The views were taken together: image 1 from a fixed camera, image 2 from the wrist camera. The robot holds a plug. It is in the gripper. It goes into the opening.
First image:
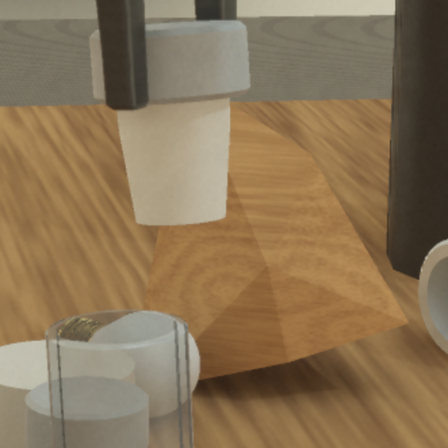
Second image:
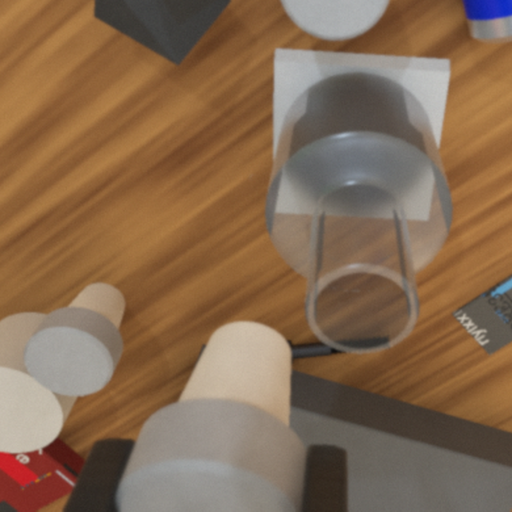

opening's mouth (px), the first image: (116, 327)
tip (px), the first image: (181, 218)
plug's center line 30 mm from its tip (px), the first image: (168, 36)
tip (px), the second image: (249, 351)
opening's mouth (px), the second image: (362, 311)
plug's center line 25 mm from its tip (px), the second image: (217, 478)
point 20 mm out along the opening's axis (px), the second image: (365, 387)
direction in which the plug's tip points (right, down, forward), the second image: [0.06, -0.55, 0.83]
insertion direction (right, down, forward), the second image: [-0.01, -0.50, 0.87]
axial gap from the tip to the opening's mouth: 13.4 mm
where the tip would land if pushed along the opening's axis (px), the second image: (258, 304)
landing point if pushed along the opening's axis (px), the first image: (184, 296)
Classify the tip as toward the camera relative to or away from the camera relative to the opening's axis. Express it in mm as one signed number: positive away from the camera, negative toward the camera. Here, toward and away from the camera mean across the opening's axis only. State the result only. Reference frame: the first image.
17.1
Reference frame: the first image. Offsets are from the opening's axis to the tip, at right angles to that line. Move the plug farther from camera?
No
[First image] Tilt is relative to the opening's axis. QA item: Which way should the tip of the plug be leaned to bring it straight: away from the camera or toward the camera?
The tip should be leaned 5.3° away from the camera.
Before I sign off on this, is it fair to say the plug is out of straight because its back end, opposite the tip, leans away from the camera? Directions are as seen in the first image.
Yes
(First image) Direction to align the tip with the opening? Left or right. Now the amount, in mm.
left, 11.3 mm
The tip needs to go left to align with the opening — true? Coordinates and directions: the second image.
no
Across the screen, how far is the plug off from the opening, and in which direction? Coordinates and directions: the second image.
20.6 mm to the left
